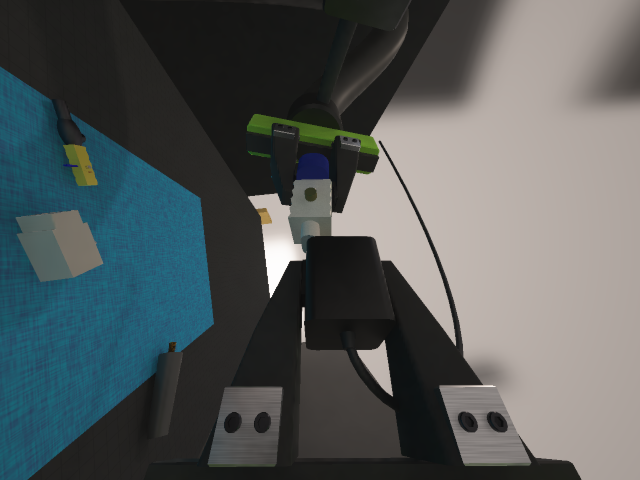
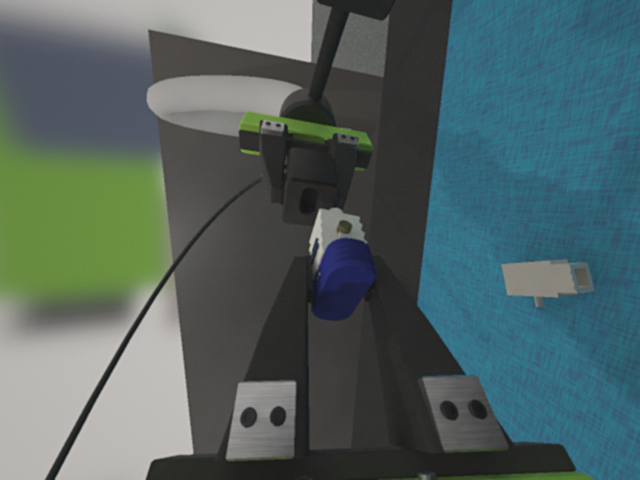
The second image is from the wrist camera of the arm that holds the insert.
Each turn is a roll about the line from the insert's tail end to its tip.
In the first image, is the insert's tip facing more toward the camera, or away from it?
toward
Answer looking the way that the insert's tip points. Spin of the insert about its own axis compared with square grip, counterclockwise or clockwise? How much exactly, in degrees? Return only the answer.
clockwise, 14°
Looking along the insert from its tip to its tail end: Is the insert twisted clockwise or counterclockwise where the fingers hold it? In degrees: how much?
counterclockwise, 14°
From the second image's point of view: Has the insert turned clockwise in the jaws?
yes
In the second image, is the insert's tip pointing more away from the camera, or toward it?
away
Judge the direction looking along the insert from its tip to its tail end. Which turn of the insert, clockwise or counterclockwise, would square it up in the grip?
clockwise
